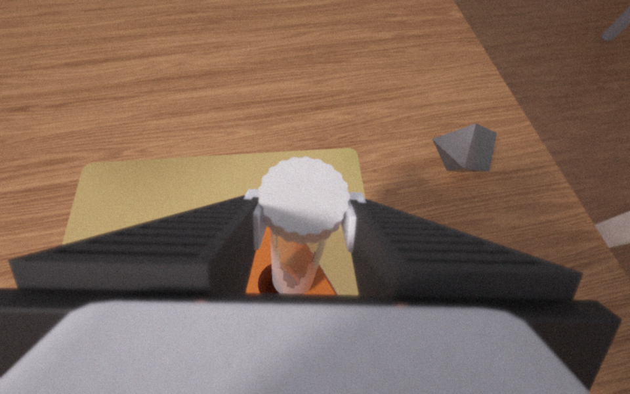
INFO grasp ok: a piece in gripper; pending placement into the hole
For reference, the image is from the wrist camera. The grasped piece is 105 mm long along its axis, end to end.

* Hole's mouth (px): [278, 282]
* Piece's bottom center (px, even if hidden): [292, 277]
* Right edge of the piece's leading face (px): [310, 277]
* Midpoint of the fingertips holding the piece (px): [305, 205]
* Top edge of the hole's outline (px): [279, 262]
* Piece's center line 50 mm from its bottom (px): [296, 248]
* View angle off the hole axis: 10 deg
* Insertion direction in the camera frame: [-0.04, 0.43, 0.90]
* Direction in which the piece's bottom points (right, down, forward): [-0.10, 0.52, 0.85]
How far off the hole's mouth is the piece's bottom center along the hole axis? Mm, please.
Can't tell exactly when looking along the axis: roughly 5 to 27 mm. A look from the side would settle it.
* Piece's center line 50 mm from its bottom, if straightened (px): [290, 258]
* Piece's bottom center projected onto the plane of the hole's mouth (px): [293, 279]
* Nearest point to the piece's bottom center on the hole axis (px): [277, 280]
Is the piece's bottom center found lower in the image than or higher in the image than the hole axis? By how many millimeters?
Higher, 2.0 mm
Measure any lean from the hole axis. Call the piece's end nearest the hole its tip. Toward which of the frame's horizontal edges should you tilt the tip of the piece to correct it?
Toward the top edge
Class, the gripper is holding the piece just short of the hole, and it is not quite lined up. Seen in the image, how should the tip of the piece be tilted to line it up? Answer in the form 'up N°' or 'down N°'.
up 6°
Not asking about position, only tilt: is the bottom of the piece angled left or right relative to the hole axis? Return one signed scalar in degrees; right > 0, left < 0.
-4
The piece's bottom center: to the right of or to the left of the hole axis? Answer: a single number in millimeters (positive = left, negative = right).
-9.8
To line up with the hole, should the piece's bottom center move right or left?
Left
